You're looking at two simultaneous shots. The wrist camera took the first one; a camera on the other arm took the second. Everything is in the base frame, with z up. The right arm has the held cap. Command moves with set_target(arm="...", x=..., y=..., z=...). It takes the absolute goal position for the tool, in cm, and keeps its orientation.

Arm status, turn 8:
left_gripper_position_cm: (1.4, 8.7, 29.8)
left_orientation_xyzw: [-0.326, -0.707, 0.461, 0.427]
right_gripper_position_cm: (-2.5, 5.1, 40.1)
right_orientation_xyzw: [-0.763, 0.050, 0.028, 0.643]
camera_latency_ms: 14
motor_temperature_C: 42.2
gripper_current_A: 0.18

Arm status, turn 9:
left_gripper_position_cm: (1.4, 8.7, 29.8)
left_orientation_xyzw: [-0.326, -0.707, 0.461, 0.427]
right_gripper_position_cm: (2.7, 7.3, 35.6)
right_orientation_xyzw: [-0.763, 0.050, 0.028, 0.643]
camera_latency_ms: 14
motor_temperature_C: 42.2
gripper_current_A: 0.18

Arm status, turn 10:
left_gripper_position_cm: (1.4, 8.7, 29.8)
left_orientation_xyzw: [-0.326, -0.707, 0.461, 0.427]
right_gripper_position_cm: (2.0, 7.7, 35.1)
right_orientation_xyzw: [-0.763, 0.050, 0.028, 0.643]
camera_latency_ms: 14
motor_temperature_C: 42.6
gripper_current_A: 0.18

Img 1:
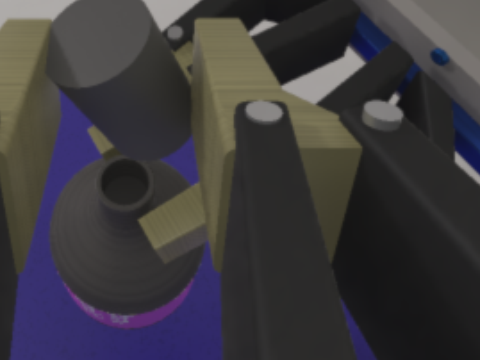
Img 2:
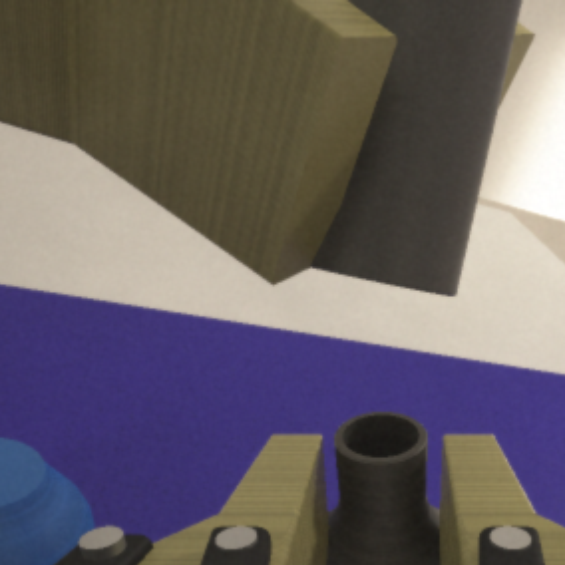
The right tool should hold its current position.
set_target(arm="right", x=2.0, y=7.7, z=35.1)
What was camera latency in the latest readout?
14 ms
